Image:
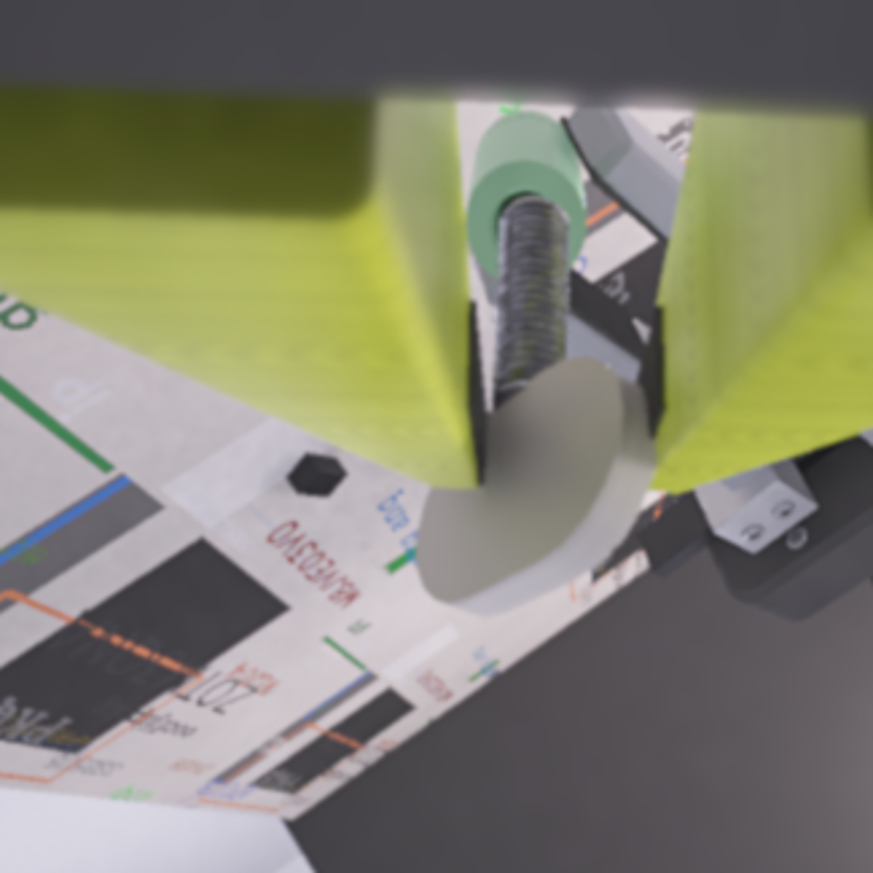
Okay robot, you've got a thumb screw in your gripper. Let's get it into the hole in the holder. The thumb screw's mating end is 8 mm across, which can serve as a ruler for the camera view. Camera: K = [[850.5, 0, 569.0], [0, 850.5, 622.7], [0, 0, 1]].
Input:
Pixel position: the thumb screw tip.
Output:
(535, 223)
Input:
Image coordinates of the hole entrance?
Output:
(526, 227)
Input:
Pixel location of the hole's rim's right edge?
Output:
(558, 228)
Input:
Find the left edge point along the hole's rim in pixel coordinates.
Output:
(493, 226)
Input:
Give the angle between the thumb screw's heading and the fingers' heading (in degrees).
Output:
76.4°
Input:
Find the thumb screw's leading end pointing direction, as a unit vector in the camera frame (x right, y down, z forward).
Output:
[0.01, -0.91, 0.42]
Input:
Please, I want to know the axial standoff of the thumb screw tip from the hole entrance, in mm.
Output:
13.3 mm
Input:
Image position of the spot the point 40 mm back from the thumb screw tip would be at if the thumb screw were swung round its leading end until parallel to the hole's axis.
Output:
(536, 399)
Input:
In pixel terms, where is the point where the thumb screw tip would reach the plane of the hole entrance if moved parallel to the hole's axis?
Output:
(535, 186)
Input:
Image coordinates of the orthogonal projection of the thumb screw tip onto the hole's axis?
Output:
(525, 267)
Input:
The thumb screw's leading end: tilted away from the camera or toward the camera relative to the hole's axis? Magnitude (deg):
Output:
Toward, 21.4°
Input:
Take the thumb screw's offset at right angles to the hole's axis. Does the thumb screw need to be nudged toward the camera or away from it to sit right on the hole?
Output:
Away from it
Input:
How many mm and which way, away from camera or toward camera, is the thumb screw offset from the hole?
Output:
5.0 mm toward the camera.
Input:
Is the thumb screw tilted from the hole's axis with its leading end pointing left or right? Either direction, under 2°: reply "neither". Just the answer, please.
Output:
neither
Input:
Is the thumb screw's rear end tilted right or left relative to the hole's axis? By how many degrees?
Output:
Left, 1.3°
